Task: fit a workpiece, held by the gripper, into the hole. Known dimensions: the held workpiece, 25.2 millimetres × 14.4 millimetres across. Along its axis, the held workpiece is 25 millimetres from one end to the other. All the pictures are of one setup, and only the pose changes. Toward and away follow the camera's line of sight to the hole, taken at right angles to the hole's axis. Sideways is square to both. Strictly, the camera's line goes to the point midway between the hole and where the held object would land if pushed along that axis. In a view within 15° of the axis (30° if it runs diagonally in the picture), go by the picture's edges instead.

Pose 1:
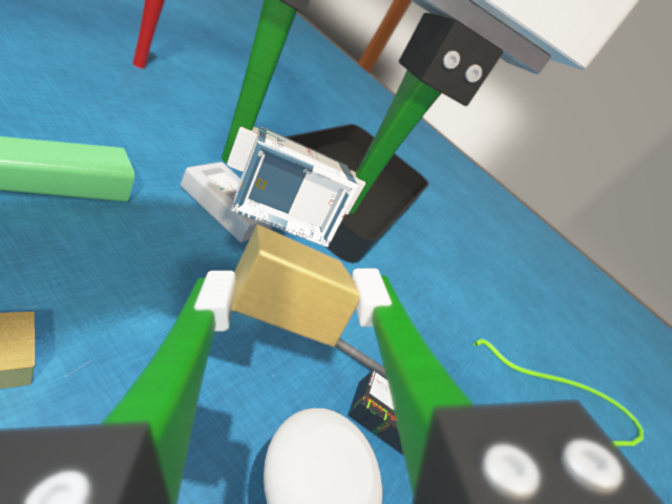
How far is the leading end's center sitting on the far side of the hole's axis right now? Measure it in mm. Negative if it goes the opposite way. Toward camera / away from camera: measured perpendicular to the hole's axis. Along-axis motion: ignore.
+9
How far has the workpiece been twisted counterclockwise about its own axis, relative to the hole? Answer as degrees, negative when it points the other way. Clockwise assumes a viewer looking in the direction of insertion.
-4
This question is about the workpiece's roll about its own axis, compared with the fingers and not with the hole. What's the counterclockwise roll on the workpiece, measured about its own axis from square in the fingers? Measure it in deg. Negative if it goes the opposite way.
-27
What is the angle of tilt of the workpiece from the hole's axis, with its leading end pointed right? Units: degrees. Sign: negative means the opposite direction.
-5
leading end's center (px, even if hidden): x=288, y=265
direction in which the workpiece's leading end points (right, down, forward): [-0.21, -0.31, 0.93]

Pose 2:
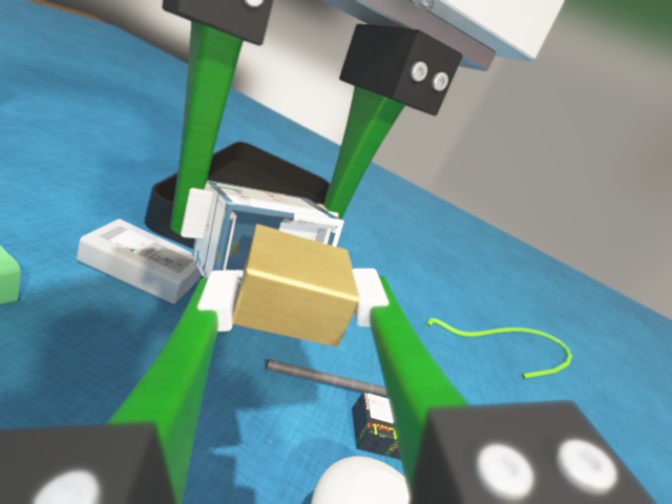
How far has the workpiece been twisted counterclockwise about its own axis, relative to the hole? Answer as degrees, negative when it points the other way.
-2
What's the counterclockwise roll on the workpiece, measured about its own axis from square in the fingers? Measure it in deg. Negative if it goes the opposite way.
-18
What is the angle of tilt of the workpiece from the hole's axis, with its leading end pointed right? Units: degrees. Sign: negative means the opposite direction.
+19
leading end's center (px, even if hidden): x=295, y=259
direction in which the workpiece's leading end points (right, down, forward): [-0.09, -0.46, 0.88]

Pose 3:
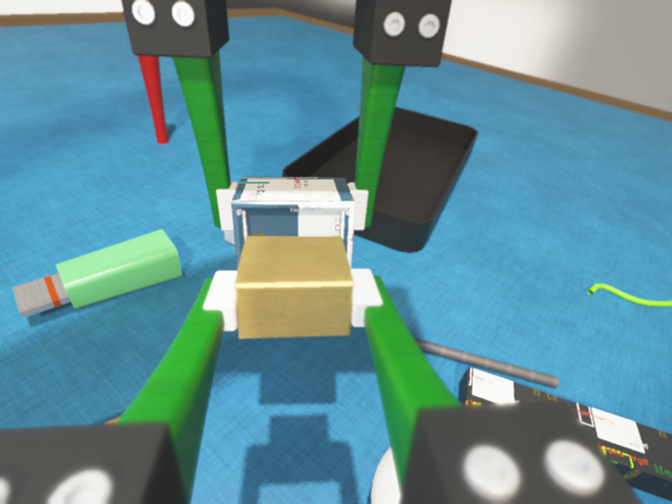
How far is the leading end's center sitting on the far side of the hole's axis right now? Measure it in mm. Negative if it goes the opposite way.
0
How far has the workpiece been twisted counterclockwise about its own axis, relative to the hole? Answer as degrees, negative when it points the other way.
0
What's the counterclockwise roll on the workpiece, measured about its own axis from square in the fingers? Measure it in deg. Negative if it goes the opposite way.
0
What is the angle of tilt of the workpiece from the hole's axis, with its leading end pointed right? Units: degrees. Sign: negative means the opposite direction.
0
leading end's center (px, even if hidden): x=294, y=259
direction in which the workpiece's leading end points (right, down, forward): [-0.09, -0.46, 0.88]
